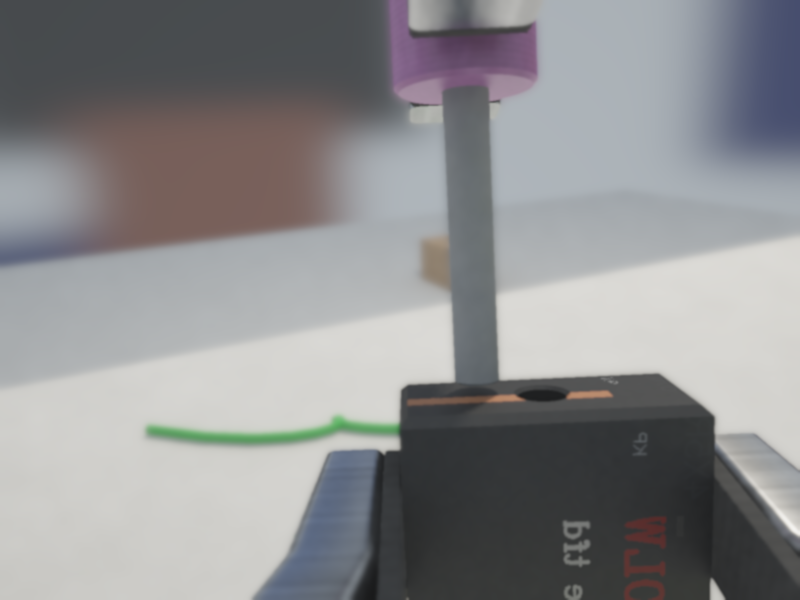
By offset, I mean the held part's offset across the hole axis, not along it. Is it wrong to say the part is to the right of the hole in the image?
Yes
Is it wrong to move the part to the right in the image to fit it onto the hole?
No
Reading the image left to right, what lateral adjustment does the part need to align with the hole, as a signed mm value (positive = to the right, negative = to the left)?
+6.9 mm
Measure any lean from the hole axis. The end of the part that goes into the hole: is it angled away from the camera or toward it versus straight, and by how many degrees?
Toward the camera, 4.2°
